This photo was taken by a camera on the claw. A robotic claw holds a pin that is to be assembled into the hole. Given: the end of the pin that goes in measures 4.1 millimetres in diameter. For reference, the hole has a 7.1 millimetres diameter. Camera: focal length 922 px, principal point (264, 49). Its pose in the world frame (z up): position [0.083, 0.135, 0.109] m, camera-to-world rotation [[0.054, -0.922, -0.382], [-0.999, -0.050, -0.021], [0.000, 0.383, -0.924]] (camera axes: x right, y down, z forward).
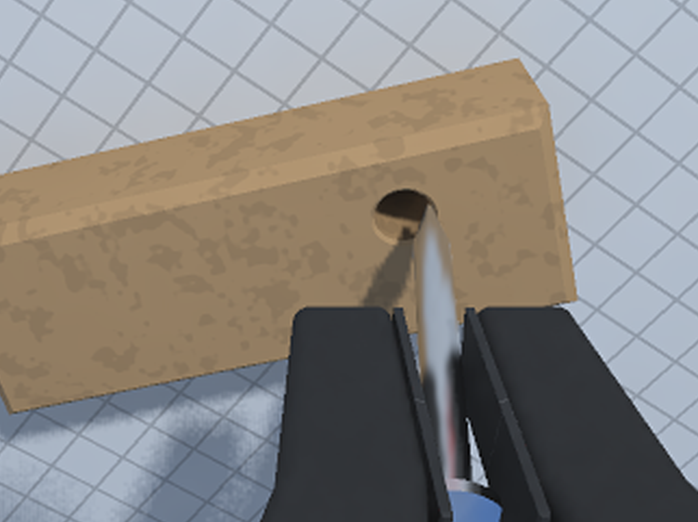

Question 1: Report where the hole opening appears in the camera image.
(404, 217)
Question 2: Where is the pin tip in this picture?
(428, 206)
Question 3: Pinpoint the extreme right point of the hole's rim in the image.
(433, 210)
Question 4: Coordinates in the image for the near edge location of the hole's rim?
(397, 193)
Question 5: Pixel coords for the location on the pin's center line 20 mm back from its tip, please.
(438, 344)
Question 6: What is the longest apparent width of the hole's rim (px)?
59
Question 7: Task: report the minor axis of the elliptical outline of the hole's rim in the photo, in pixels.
50
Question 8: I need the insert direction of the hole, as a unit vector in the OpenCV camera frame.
[0.00, -0.38, 0.92]
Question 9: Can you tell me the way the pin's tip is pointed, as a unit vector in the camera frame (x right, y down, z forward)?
[0.10, -0.54, 0.84]
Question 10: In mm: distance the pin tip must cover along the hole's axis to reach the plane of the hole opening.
1.1 mm
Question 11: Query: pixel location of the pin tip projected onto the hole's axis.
(405, 223)
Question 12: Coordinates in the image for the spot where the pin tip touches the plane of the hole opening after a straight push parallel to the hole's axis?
(427, 201)
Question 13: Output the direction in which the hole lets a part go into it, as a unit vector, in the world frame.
[0.00, 0.00, -1.00]
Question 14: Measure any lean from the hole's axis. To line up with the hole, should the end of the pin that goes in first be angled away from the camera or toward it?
away
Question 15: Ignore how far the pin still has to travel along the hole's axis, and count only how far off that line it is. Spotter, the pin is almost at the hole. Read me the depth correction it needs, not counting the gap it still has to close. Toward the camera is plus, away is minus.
-1.4 mm
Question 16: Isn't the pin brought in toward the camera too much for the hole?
Yes
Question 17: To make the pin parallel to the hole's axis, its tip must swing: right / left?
Left
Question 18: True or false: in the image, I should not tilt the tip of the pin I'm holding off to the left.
False
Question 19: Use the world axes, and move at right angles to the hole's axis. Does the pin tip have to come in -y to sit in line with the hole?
No
